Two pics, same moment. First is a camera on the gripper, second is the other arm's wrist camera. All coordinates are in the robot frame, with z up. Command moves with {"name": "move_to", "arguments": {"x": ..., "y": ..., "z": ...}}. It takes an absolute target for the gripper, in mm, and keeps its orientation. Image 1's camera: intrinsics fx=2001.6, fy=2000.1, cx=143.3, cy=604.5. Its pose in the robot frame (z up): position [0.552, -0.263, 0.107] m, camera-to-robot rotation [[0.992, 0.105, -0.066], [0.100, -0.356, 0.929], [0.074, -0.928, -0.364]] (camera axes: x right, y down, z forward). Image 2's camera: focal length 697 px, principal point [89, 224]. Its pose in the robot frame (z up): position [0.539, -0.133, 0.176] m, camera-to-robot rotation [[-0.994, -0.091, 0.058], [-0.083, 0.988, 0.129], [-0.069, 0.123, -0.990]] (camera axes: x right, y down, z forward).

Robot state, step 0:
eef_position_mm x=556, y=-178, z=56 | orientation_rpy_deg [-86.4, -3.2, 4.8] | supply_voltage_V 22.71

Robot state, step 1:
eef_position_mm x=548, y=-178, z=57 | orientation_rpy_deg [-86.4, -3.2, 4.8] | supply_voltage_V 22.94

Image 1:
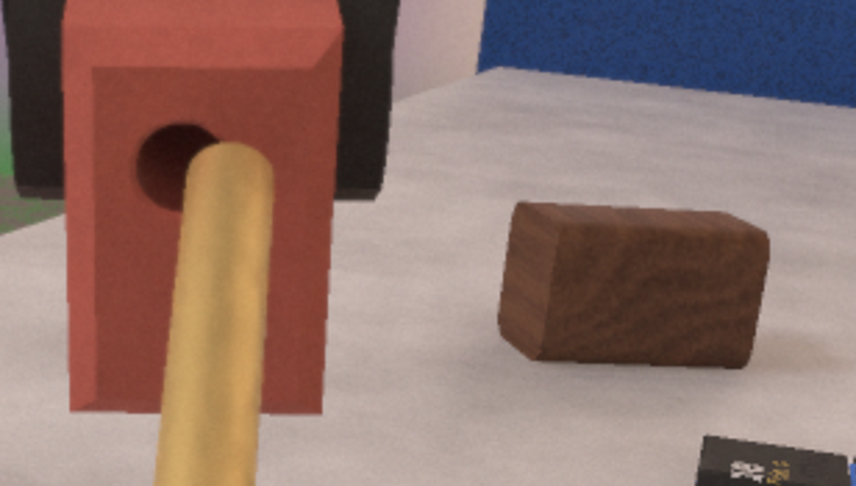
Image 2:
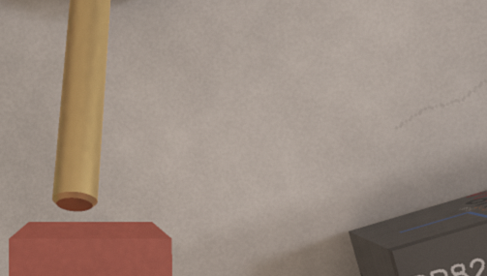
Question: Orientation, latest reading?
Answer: [-86.4, -3.2, 4.8]
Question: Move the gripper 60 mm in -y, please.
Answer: {"name": "move_to", "arguments": {"x": 548, "y": -238, "z": 57}}
